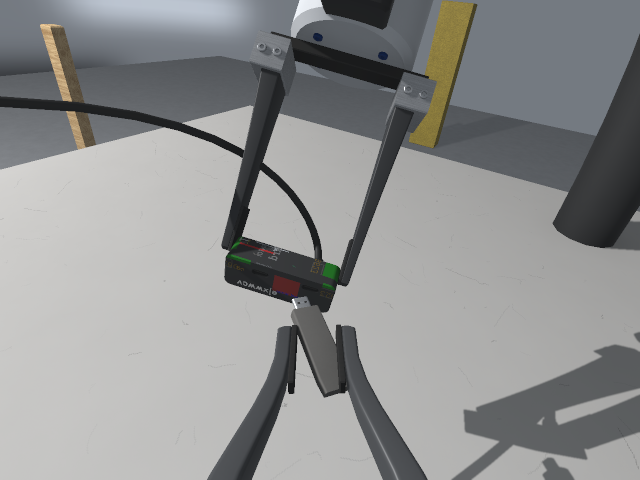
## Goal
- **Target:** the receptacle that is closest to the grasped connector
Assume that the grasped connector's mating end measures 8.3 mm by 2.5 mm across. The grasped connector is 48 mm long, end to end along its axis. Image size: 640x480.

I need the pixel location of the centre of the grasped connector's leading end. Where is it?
[299, 298]
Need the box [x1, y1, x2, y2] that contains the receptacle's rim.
[301, 285, 318, 292]
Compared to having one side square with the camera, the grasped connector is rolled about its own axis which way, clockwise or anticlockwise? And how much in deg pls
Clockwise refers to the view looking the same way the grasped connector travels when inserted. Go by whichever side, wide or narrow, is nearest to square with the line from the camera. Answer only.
clockwise, 25°
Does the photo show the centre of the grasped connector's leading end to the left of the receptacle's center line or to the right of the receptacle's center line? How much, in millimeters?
left, 3.4 mm
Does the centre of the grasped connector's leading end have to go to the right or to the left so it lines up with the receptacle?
right
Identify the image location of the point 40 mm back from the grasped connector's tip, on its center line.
[330, 373]
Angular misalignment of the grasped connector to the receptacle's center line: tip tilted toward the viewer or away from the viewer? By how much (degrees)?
toward, 2°
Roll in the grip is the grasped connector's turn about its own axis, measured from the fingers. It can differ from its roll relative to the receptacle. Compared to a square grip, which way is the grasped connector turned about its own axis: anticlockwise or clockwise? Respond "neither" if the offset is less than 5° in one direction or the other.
clockwise
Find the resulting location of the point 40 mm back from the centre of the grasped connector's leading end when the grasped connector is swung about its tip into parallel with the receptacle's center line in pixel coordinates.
[274, 369]
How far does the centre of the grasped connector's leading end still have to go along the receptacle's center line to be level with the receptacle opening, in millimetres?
5.5 mm
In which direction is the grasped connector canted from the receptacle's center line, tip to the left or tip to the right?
left
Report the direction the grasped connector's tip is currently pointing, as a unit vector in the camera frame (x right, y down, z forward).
[-0.37, -0.68, 0.63]
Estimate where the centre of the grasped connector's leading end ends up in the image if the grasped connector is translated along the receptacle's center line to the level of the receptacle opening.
[302, 290]
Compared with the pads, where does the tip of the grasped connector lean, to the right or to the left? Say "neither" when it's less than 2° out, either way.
left
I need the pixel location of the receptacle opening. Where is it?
[310, 288]
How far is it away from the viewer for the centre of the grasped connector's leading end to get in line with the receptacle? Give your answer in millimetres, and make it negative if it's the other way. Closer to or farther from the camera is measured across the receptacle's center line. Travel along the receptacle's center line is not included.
-3.2
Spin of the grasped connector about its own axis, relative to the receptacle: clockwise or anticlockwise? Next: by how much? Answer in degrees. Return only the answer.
clockwise, 1°
